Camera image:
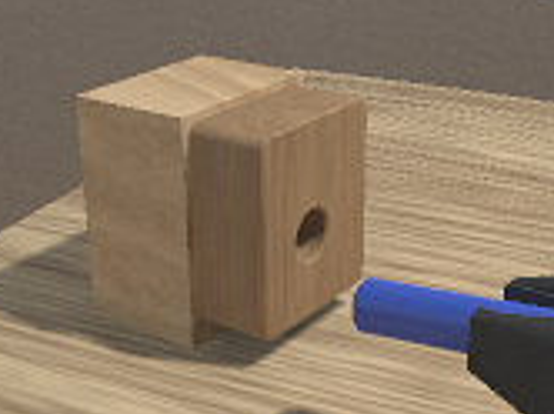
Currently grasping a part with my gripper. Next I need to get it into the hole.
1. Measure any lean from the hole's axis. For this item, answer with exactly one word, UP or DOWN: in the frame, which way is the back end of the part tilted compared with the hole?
UP
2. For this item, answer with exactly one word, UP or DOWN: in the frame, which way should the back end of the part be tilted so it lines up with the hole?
DOWN
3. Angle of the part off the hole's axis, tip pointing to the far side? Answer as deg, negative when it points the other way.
3
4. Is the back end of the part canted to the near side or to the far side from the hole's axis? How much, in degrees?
3 deg to the near side
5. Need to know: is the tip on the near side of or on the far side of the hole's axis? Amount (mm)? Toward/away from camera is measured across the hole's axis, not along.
30.6 mm to the near side
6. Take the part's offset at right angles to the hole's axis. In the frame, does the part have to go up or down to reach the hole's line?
It has to go up in the frame.
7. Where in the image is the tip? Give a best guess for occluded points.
(363, 304)
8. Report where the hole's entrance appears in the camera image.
(312, 235)
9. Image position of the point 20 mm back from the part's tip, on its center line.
(426, 316)
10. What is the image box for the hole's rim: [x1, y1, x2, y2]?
[297, 208, 327, 261]
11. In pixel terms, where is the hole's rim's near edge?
(299, 230)
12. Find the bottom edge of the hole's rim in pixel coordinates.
(305, 261)
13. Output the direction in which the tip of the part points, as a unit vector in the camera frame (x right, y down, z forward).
[-0.79, -0.15, 0.60]
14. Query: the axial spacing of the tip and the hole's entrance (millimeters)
40.5
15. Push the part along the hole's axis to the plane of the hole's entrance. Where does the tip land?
(247, 267)
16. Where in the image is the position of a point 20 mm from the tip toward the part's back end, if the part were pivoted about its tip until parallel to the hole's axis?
(426, 324)
